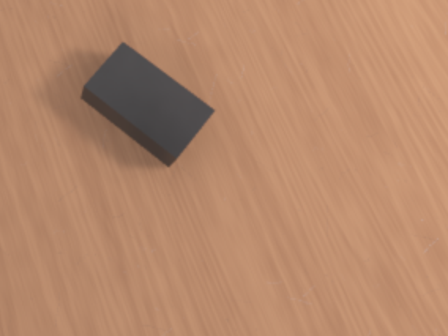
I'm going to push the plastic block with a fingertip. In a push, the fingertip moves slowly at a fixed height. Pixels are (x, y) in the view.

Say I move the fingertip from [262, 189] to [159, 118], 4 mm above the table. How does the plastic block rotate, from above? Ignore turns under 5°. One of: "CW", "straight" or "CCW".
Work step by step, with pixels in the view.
In the view, it goes mostly left.
The center of mass is at [145, 104].
The push's line passes through the center of mass.
Pushing left, through the center of mass, slides it with almost no turn.
Answer: straight
